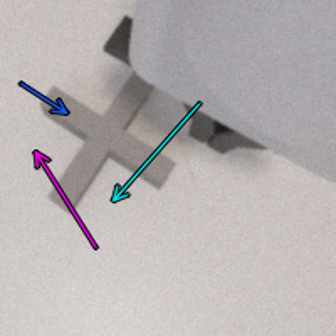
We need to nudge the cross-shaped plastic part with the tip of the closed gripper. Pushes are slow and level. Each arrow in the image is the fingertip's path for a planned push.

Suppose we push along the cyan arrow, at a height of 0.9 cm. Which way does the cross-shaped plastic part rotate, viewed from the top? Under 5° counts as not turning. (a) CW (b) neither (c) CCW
a
